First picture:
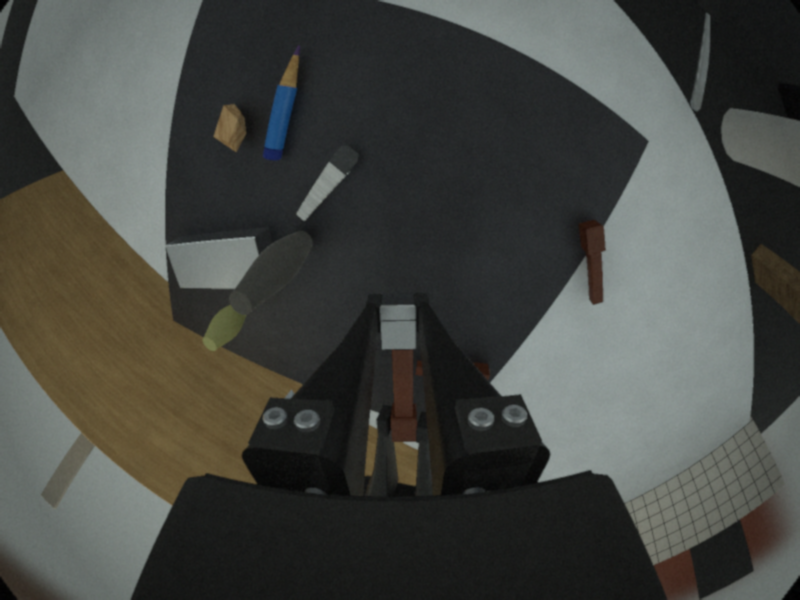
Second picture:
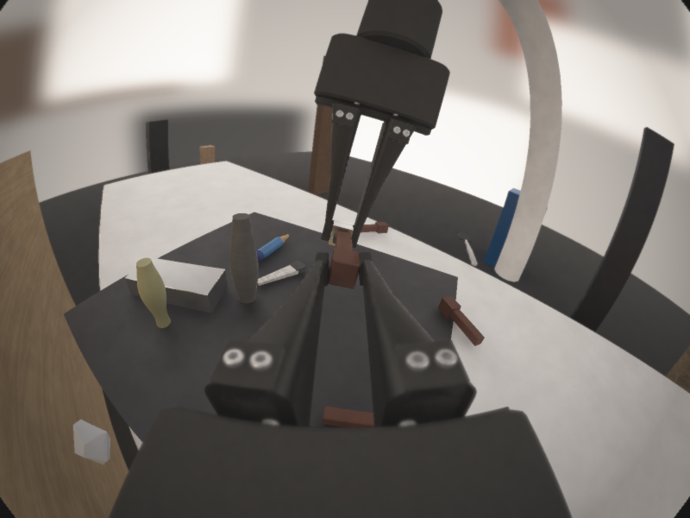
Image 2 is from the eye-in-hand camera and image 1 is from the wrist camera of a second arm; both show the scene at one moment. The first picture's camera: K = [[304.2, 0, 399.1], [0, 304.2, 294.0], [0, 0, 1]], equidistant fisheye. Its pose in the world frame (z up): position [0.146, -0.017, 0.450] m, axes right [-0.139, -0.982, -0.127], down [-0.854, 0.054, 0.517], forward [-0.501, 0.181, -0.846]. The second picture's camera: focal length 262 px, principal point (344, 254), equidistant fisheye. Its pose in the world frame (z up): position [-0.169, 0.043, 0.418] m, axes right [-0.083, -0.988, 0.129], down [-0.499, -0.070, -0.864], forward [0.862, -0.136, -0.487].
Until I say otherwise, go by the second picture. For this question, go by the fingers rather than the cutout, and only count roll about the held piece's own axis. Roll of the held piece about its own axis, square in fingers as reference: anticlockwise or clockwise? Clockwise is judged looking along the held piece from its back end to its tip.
Clockwise

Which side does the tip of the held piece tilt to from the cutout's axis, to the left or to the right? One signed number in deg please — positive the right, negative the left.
0

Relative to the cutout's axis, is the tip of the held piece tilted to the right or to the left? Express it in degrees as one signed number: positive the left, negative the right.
0
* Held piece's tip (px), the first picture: (402, 344)
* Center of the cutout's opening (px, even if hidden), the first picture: (398, 340)
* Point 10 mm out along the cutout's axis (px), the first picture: (399, 355)
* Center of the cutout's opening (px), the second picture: (340, 237)
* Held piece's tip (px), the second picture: (343, 238)
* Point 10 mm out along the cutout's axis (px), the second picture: (340, 240)
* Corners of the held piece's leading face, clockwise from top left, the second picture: (338, 230), (351, 233), (348, 246), (335, 243)
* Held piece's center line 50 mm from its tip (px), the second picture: (343, 259)
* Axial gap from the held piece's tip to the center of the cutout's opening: 2 mm
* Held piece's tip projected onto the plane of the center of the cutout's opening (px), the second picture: (343, 237)
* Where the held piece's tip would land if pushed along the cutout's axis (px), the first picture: (402, 340)

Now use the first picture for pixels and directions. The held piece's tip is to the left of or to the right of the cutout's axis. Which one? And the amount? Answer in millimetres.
Right, 2 mm
